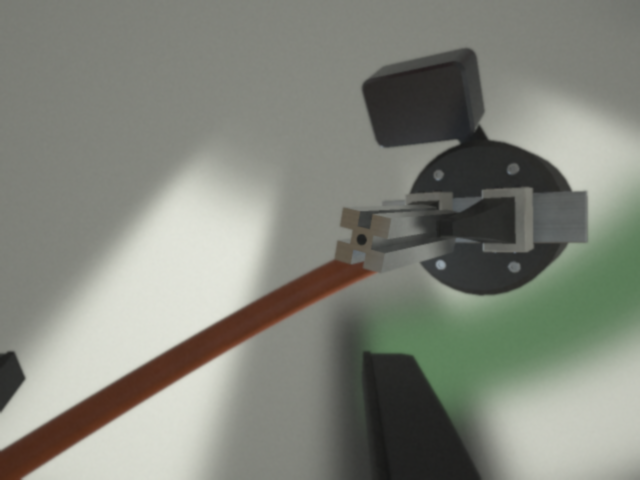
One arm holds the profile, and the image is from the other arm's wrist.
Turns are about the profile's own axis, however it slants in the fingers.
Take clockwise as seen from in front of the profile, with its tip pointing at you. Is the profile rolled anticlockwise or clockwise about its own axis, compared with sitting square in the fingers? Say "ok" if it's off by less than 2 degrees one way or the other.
clockwise
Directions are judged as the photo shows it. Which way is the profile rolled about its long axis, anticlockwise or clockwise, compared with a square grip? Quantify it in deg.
clockwise, 14 degrees
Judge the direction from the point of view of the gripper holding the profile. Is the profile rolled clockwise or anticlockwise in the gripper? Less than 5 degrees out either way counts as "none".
anticlockwise
